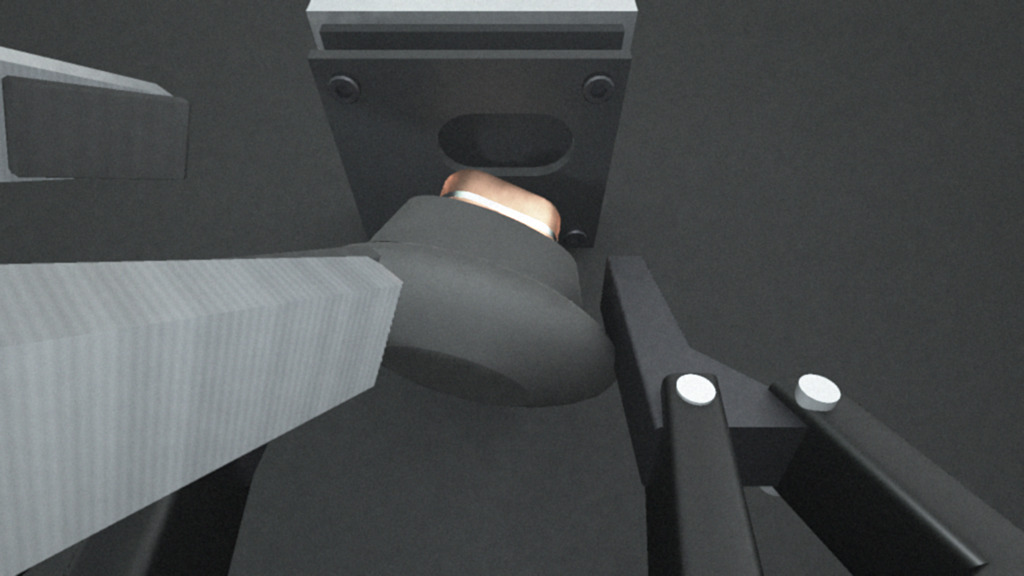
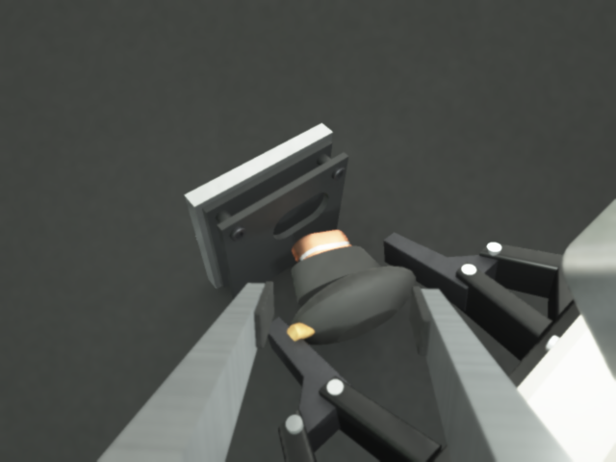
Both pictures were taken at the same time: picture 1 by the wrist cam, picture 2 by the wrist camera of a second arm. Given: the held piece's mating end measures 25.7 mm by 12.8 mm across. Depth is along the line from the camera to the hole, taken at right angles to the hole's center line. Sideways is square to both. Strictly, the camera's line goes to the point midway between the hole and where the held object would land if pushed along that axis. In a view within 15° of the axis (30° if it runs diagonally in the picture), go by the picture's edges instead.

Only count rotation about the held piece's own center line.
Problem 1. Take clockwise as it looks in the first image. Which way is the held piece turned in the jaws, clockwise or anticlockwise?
clockwise
